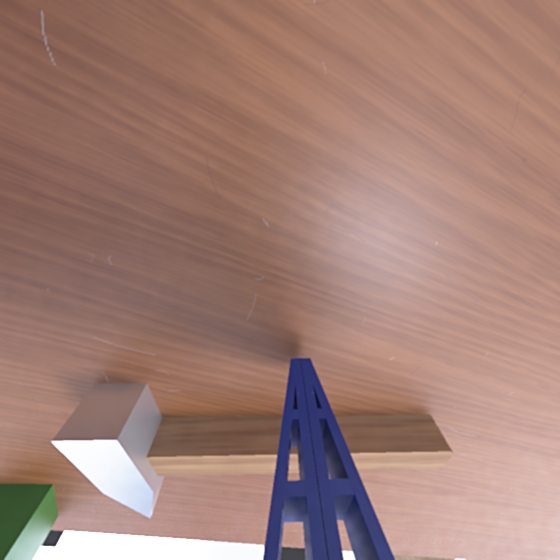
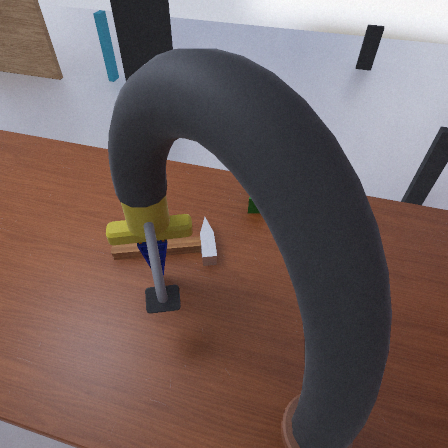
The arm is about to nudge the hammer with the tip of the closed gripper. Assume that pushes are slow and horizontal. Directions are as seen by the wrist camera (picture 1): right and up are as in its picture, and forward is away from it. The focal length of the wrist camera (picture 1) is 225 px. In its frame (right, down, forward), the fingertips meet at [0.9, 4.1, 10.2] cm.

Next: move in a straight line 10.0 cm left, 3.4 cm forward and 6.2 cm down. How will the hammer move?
It slides along with almost no turn.
